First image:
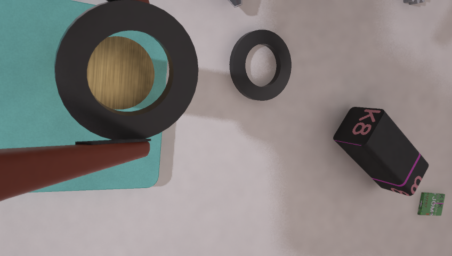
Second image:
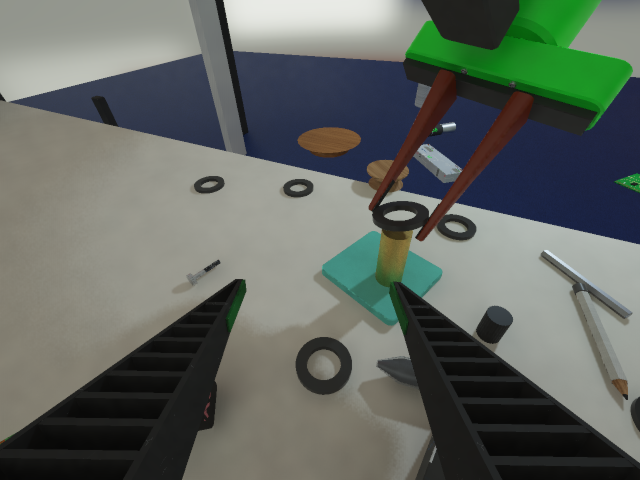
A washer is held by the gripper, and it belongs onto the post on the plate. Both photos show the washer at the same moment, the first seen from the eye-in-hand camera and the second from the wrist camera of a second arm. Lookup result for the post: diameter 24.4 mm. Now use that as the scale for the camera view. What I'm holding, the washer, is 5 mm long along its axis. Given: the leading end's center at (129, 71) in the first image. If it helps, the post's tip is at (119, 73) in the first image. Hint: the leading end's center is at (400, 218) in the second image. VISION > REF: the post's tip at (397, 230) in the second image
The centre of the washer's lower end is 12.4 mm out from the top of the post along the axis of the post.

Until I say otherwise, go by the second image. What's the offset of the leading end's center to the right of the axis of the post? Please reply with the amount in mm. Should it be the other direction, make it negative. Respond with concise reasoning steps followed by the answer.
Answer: Leading end at (400, 218), post at (397, 230)
Gap along the axis ≈ 12.4 mm
Pushed straight on, it lands at (397, 230)
Its miss has a component of 0.4 px to the right
Scale that way ≈ 1.28 px/mm
Offset = 0.4 / 1.28 = 0.3 mm
Answer: 0.3
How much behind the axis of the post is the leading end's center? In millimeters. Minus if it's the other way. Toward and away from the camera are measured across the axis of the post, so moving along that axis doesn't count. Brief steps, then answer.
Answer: The second image: leading end at (400, 218), post at (397, 230)
The first image: leading end at (129, 71), post at (119, 73)
Let g be the gap along the axis, d the offset away from the second image's camera, and s the offset to the right in the second image
s ≈ 0.3 mm
In the second image it looks 9.6 mm out along the axis: 0.78 g + 0.62 d = 9.6
In the first image it looks 2.9 mm out along the axis: 0.23 g - 0.91 d - 0.33 s = 2.9
Solving: g = 12.4 mm, d = -0.2 mm
Answer: -0.2
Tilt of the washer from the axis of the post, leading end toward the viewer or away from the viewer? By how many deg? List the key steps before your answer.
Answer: If it were straight, the washer would be seen about 54° from end-on
It's seen about 62° from end-on
Its back end leans 62 - 54 = 8° away from the viewer, so its leading end points toward the viewer
Answer: 8° toward
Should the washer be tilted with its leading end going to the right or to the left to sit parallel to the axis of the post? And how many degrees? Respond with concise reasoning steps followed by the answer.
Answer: Leading end at (400, 218)
10 mm back along its center line: (399, 206)
If it were straight, that would be at (402, 207)
The difference has a component of 2.3 px to the left
At about 1.36 px/mm, that's 2.3 / 1.36 = 1.7 mm
Its back end leans asin(1.7 / 10) = 10° that way, so its leading end points to the right
Answer: 10° left
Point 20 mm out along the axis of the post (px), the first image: (135, 72)
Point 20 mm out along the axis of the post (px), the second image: (401, 209)
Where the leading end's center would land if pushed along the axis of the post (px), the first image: (119, 72)
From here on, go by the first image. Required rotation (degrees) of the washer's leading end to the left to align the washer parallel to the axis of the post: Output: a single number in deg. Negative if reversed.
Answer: 3
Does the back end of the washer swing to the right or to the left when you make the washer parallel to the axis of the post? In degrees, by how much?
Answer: 3° right
